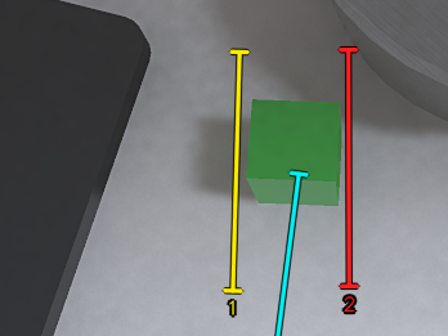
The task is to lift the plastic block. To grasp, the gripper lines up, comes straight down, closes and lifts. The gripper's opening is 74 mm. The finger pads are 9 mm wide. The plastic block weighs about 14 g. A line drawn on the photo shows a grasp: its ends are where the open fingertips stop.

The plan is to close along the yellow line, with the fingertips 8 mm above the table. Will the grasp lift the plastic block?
No
